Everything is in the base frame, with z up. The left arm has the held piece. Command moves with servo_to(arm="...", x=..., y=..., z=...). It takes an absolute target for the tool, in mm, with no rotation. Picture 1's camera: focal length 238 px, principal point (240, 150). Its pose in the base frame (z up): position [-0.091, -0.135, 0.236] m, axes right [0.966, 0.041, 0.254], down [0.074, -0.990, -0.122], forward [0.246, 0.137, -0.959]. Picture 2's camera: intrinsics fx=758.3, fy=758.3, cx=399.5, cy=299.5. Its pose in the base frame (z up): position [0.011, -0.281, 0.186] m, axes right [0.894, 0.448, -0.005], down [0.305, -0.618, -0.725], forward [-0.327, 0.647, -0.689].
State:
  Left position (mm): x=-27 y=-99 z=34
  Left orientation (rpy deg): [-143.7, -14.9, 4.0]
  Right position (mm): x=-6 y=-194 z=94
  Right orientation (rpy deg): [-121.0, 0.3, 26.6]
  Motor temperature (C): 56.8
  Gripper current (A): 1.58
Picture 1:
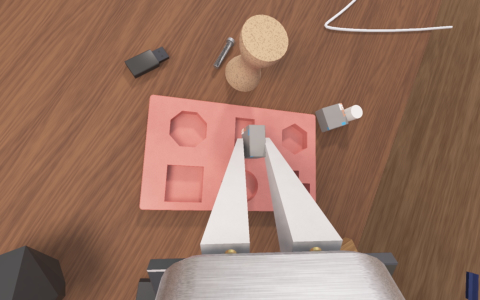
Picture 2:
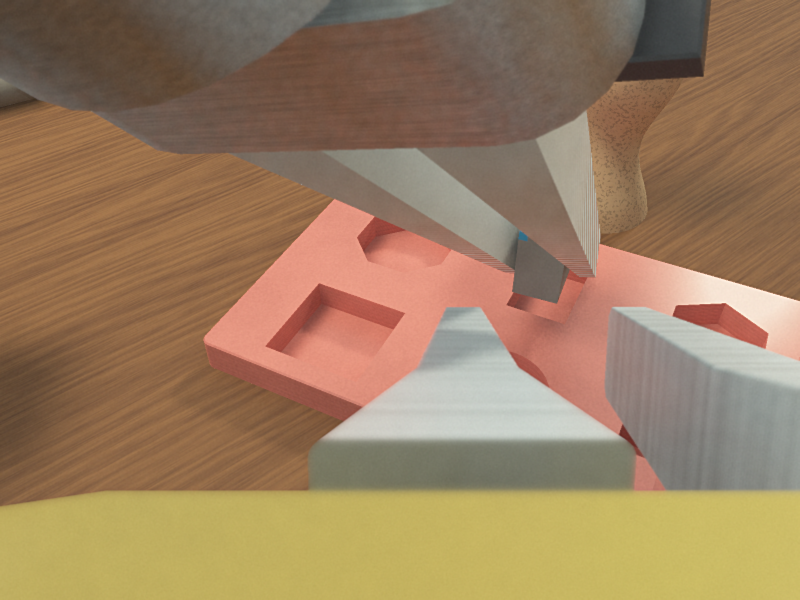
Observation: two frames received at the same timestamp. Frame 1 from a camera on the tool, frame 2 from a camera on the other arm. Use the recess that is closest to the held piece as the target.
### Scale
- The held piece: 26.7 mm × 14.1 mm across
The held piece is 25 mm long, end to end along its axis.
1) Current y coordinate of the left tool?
-99
